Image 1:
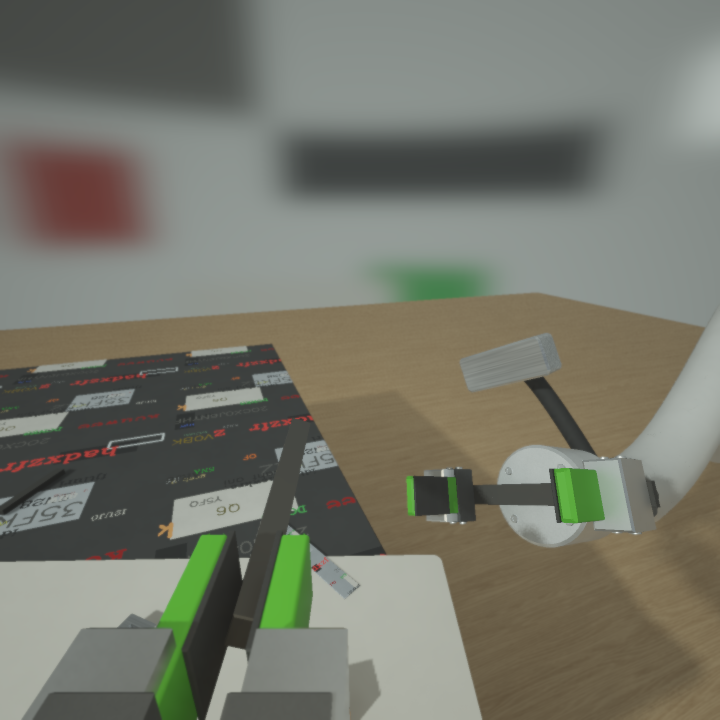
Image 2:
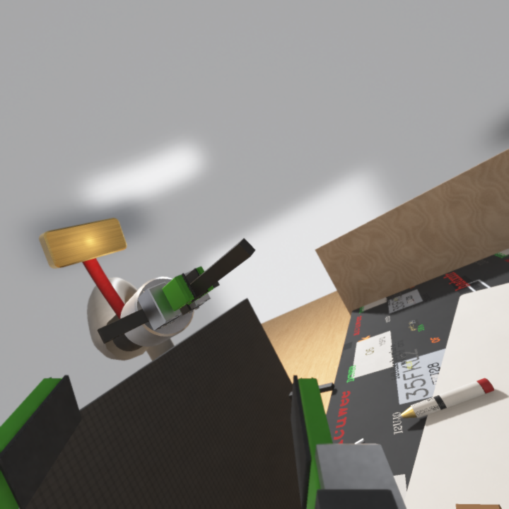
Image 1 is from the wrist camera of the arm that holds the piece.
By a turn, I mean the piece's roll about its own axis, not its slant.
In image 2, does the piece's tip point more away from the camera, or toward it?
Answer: toward
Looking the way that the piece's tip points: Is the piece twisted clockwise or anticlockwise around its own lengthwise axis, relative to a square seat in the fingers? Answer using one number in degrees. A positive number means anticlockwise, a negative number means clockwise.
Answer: -19
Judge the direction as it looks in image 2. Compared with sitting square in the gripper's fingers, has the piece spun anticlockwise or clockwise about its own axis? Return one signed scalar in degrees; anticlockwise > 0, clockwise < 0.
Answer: 19
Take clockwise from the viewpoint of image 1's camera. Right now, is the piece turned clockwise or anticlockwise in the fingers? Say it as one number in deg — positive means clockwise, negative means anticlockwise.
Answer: 19
